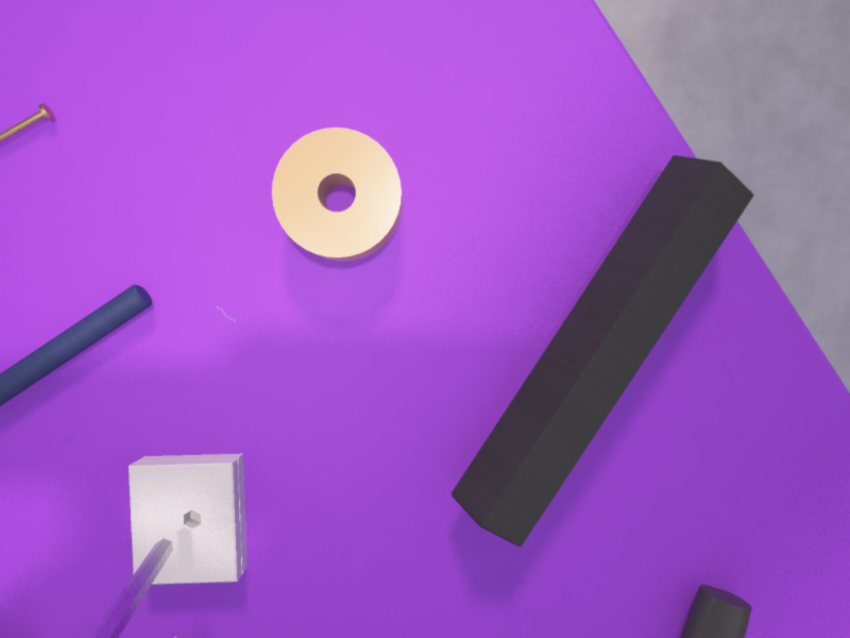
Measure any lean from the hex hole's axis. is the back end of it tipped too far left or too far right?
right

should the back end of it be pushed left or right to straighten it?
left

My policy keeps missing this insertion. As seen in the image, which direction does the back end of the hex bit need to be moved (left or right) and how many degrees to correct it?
Left, 8 degrees
